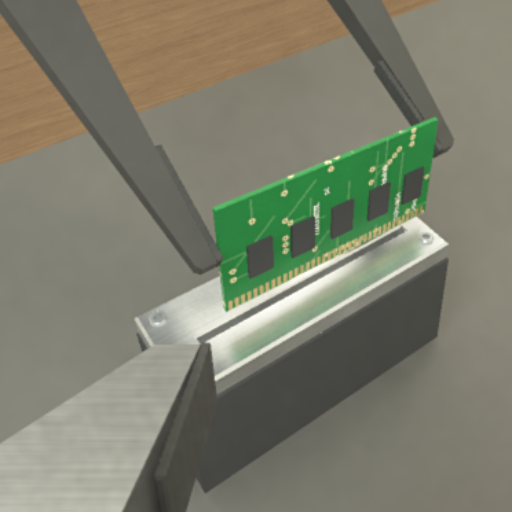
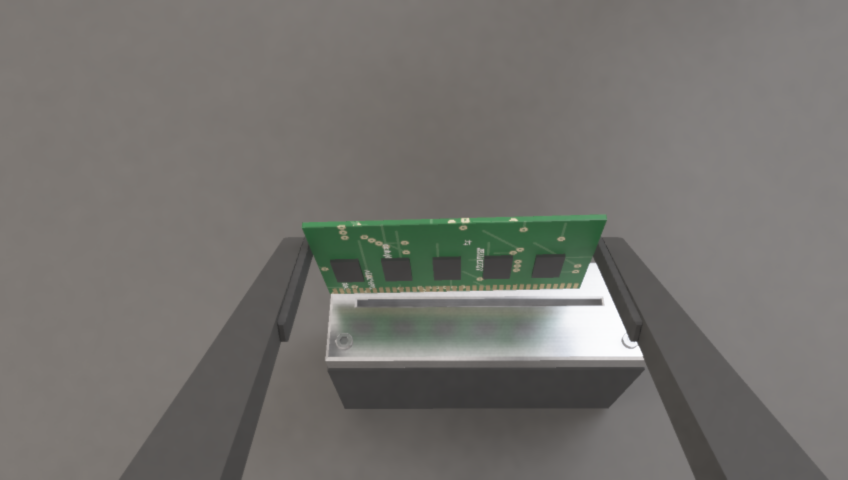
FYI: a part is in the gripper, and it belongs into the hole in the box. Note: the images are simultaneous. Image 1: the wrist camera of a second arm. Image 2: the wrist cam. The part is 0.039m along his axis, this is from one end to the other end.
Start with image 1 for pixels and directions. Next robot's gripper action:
Move the part 7 mm left and 3 mm to the near side. Then guide it straight in.
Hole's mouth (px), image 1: (310, 279)
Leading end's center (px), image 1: (333, 256)
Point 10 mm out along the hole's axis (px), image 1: (309, 257)
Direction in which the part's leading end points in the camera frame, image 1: [-0.06, 0.81, 0.58]
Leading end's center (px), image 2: (453, 289)
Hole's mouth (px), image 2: (479, 301)
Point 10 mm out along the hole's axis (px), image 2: (481, 287)
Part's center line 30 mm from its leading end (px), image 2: (453, 239)
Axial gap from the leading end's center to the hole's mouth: 6 mm
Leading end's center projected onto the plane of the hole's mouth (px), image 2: (453, 298)
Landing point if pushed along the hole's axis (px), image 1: (333, 269)
